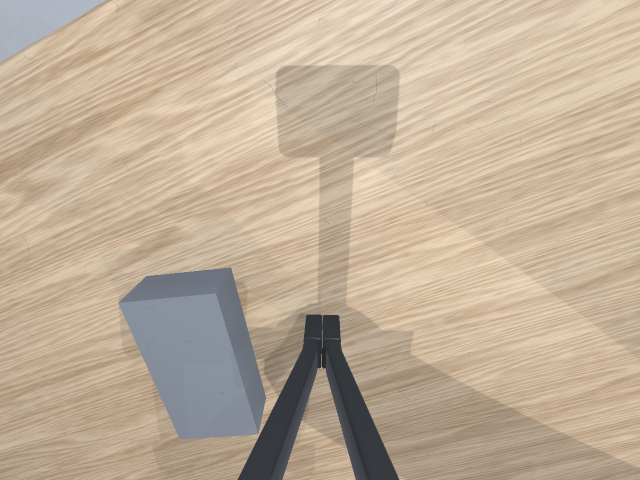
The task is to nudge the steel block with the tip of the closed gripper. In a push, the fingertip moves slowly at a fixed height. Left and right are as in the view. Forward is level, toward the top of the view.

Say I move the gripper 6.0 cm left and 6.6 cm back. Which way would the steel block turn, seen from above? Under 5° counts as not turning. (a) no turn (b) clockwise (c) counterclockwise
b

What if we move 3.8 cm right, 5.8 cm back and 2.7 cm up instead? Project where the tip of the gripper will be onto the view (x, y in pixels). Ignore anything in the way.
[392, 450]

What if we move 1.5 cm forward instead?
[322, 306]

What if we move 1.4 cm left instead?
[296, 328]

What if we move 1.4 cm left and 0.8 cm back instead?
[296, 340]
